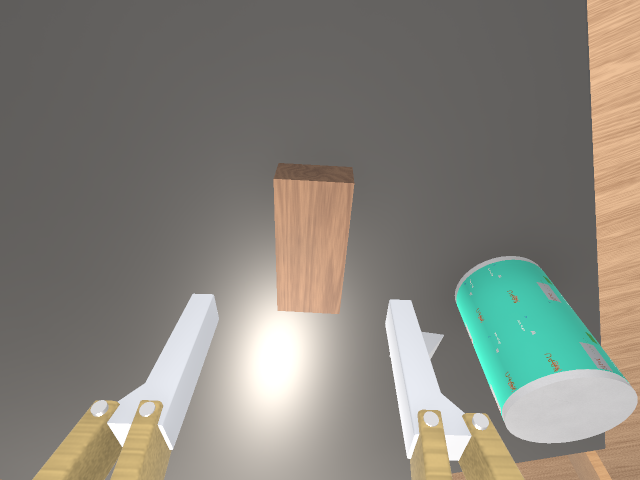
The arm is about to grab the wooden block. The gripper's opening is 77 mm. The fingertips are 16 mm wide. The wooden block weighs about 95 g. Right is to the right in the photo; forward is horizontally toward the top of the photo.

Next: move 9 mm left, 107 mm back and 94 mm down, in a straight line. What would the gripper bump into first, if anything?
Nothing

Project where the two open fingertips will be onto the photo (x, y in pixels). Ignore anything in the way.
(257, 316) and (348, 319)

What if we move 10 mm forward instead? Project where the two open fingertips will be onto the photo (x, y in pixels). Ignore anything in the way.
(212, 290) and (389, 296)

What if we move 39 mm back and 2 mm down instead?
(230, 358) and (378, 363)

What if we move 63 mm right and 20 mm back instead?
(352, 340) and (513, 345)

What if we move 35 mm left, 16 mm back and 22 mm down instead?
(168, 296) and (312, 300)

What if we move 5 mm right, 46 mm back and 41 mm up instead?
(220, 451) and (398, 458)

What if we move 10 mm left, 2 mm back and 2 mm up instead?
(195, 312) and (365, 317)

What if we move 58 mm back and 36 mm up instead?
(216, 452) and (383, 458)
